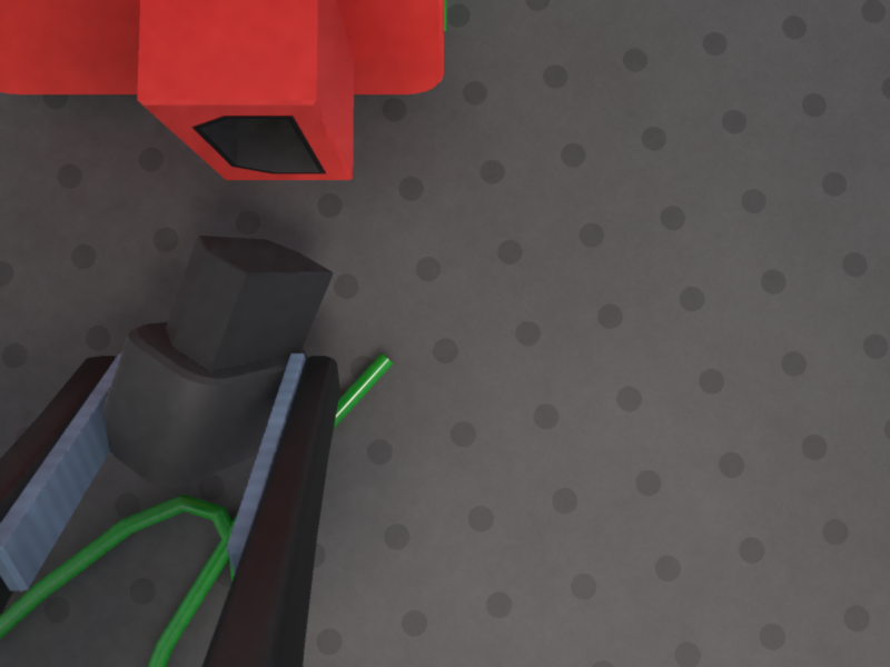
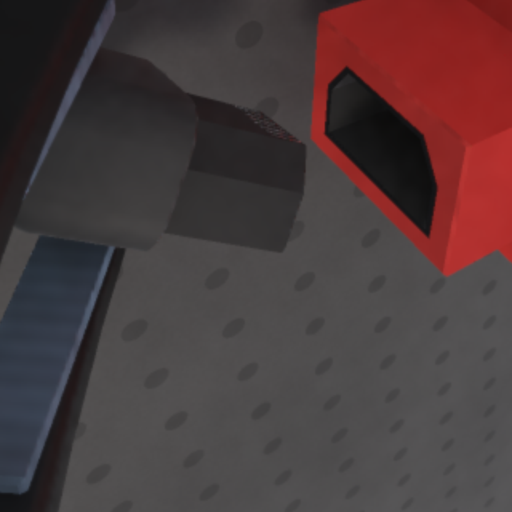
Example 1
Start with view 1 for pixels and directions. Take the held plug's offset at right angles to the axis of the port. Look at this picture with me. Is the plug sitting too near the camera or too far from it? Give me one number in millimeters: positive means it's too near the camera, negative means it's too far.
-2 mm
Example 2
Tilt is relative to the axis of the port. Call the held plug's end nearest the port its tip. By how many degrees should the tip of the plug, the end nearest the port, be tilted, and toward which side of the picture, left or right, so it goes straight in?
18° to the left
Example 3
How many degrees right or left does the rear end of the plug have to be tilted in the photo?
18° right.
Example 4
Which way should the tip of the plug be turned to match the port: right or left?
Left
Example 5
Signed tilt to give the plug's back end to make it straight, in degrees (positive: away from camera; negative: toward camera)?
-26°
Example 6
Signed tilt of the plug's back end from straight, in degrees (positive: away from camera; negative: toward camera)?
+26°
